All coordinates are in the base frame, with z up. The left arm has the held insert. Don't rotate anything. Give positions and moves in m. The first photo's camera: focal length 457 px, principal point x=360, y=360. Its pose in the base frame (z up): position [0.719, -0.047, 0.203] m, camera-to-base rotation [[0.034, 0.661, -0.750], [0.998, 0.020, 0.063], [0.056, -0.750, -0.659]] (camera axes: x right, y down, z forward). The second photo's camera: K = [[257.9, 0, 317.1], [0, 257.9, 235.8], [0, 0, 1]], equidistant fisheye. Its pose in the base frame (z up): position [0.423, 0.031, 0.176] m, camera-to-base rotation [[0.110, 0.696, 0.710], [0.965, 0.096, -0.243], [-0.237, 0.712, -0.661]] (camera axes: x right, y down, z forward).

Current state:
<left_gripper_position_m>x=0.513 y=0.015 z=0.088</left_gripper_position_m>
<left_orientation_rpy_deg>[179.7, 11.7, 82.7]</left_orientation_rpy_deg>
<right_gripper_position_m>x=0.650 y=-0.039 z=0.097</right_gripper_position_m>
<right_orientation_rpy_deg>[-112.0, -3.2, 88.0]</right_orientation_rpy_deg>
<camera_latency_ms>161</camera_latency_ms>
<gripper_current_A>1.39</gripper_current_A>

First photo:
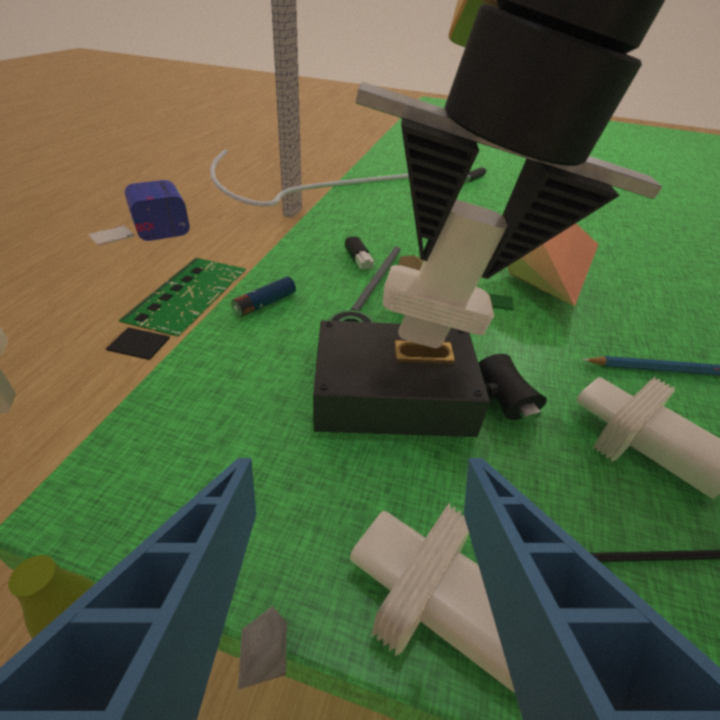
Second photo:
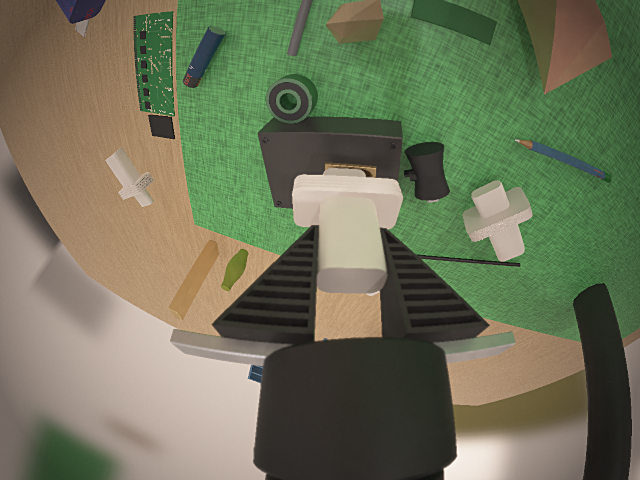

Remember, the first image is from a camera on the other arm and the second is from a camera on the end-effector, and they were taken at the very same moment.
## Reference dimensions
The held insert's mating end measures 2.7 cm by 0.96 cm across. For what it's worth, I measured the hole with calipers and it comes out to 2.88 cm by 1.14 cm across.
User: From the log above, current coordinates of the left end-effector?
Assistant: x=0.513 y=0.015 z=0.088
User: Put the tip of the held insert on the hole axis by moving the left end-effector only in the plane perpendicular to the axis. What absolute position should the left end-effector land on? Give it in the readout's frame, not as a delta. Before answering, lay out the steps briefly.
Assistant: Now at x=0.513 y=0.015 z=0.088
Move by x=0.004 y=0.003 z=0.000
x: 0.513 + 0.004 = 0.517
y: 0.015 + 0.003 = 0.018
z: 0.088 + 0.000 = 0.088
=> x=0.517 y=0.018 z=0.088
